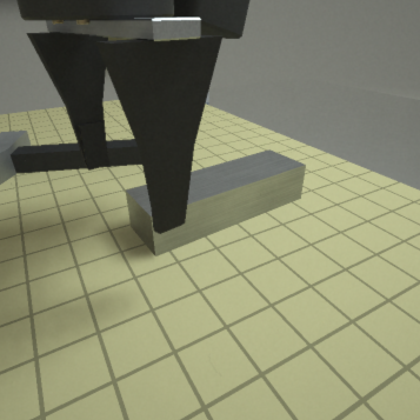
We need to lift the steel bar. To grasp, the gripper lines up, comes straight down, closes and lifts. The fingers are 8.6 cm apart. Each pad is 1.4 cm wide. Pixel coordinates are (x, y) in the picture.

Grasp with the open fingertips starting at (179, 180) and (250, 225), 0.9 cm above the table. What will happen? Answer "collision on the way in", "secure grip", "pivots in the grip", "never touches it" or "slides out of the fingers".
secure grip
